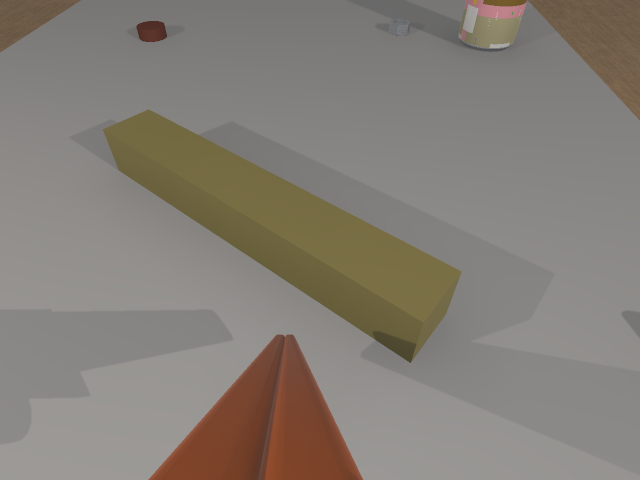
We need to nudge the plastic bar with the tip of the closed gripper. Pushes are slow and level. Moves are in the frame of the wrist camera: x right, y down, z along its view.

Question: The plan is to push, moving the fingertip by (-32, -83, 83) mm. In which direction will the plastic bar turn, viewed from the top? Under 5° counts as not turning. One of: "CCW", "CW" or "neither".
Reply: neither

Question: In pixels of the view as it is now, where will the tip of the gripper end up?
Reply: (240, 159)

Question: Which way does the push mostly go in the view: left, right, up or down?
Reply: up

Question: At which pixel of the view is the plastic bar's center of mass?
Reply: (252, 210)

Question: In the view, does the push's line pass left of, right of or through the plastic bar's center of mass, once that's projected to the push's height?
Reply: Through it

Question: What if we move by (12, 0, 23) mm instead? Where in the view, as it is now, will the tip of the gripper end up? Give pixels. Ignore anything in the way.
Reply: (318, 332)

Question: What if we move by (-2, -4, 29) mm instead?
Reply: (285, 320)
